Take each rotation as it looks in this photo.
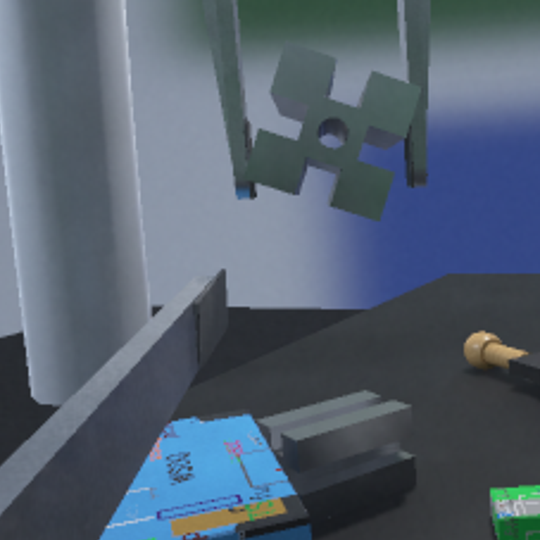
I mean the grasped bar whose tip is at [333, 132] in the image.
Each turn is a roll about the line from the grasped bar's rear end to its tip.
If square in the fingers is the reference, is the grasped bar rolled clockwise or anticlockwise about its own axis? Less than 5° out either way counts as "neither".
Clockwise
